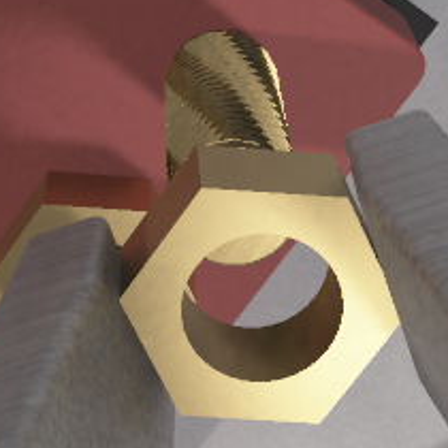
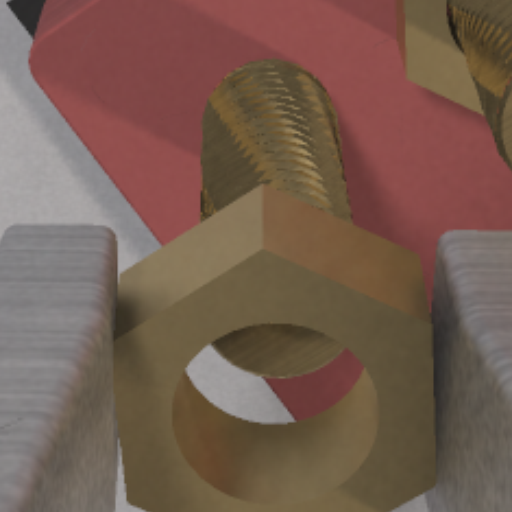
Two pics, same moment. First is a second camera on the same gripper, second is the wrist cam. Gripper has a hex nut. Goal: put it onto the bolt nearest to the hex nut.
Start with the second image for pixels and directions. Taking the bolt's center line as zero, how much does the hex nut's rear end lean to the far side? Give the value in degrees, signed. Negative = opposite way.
0
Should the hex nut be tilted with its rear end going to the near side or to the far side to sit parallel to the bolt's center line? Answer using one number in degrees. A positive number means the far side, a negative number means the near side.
0
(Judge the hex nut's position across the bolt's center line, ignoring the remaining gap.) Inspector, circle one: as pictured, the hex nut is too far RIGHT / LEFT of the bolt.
Left
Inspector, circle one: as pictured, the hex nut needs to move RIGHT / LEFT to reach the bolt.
Right
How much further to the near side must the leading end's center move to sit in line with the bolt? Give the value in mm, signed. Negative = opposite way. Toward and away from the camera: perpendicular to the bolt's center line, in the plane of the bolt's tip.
-2
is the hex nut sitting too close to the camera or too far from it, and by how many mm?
too close to the camera, 2 mm
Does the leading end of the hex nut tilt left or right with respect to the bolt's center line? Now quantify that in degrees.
1° right
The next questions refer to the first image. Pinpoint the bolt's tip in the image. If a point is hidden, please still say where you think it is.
(234, 206)
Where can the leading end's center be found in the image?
(253, 258)
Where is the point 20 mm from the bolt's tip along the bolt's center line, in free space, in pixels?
(242, 274)
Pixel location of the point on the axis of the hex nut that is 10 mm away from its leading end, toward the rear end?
(259, 295)
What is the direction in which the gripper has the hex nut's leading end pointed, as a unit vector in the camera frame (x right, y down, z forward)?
[-0.03, -0.38, 0.93]
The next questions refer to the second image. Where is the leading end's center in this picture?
(274, 340)
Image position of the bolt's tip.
(280, 307)
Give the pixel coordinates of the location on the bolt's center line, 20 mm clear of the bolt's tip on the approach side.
(286, 414)
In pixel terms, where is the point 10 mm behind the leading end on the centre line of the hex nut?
(275, 395)
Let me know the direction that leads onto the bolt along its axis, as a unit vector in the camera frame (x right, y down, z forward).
[0.00, -0.47, 0.88]
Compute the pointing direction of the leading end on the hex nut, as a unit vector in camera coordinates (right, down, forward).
[0.02, -0.47, 0.88]
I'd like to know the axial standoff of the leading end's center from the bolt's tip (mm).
11
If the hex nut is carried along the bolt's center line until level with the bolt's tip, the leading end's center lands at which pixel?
(271, 285)
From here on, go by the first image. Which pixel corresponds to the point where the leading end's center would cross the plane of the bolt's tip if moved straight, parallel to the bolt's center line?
(248, 221)
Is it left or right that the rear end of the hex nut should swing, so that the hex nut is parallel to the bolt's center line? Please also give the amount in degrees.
1° left
